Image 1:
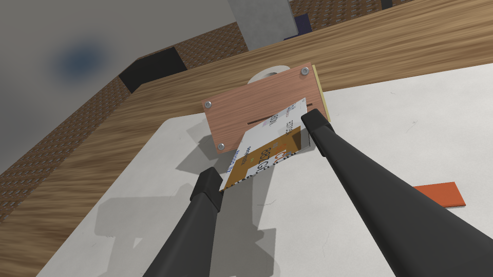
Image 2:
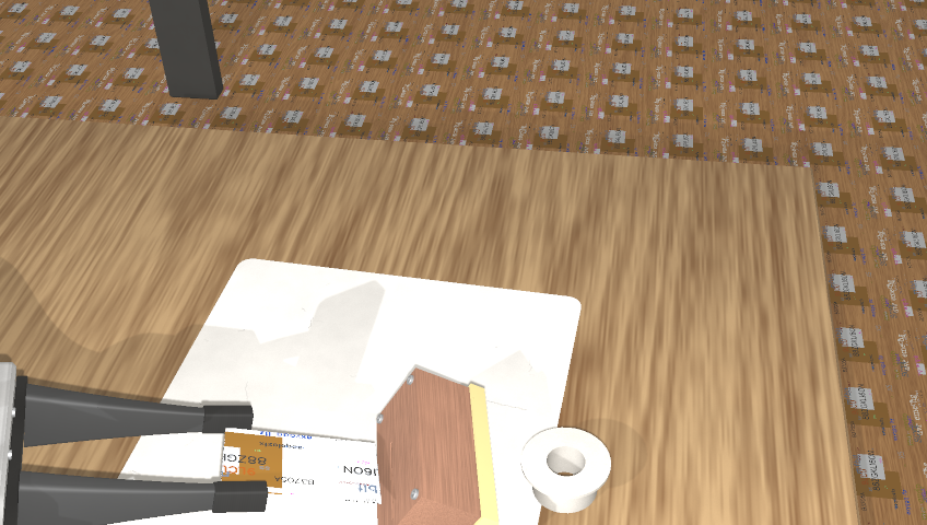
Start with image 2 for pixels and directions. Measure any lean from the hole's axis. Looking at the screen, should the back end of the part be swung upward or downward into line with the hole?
upward
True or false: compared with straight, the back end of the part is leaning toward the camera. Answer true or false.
false
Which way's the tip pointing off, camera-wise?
Toward the camera.
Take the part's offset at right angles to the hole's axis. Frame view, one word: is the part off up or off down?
up
